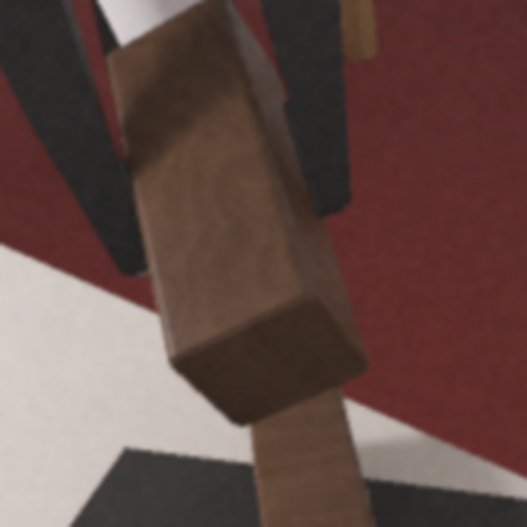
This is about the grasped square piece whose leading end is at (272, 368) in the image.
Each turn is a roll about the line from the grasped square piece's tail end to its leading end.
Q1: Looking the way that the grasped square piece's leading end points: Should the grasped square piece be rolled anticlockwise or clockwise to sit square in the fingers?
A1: anticlockwise
